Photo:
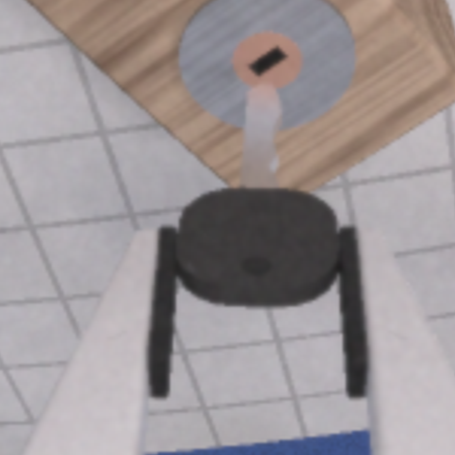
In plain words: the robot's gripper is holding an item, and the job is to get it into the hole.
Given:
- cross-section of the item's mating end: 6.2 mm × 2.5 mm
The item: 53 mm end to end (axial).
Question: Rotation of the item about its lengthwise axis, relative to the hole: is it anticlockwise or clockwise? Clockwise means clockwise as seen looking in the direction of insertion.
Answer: clockwise
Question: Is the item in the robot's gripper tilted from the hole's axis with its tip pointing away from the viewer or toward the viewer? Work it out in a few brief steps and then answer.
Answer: If it were straight, the item would be seen about 36° from end-on
It's seen about 31° from end-on
Its rear end leans 36 - 31 = 5° toward the viewer, so its tip points away from the viewer
So: away
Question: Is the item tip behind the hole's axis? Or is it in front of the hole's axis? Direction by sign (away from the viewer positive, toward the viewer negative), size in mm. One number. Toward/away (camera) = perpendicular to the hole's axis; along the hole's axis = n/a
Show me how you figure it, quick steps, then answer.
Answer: Tip at [266, 89], hole at [267, 61]
Gap along the axis ≈ 6.1 mm
Pushed straight in, it lands at [266, 69]
Its miss has a component of 7.7 px away from the viewer
Scale that way ≈ 4.68 px/mm
Offset = 7.7 / 4.68 = 1.6 mm
So: 1.6
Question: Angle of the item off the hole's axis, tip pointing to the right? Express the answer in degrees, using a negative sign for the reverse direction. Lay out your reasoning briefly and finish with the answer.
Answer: Tip at [266, 89]
50 mm back along its center line: [255, 282]
If it were straight, that would be at [268, 304]
The difference has a component of 12.6 px to the left
At about 7.5 px/mm, that's 12.6 / 7.5 = 1.7 mm
Its rear end leans asin(1.7 / 50) = 2° that way, so its tip points to the right
So: 2
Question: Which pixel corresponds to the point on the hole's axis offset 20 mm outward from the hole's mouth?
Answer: [268, 132]
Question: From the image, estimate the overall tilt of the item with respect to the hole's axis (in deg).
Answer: 5°
